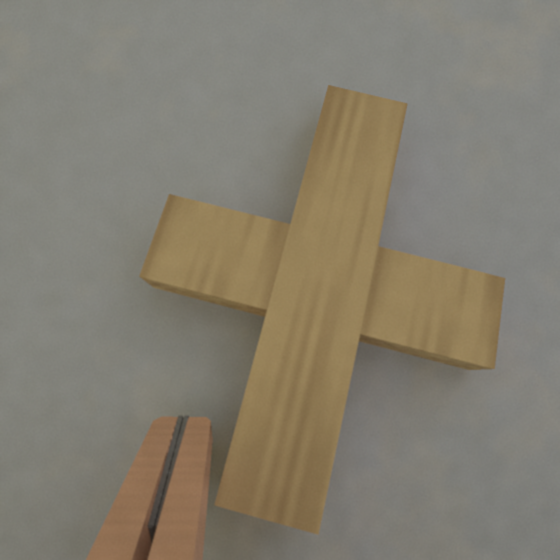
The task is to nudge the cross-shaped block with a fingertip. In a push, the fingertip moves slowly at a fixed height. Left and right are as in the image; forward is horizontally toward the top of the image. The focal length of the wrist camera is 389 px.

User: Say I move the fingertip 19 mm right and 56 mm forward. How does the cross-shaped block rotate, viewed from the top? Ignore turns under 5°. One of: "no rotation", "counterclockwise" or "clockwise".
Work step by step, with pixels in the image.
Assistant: The push goes from (184, 424) to (269, 197).
In the image, it goes mostly up.
The center of mass is at (321, 283).
The push's line passes left of the center of mass.
Pushing up, left of the center of mass, turns it clockwise.
Answer: clockwise

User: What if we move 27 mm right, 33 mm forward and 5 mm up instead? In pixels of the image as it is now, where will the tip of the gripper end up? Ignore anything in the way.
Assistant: (302, 278)

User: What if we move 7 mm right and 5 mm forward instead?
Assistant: (217, 402)
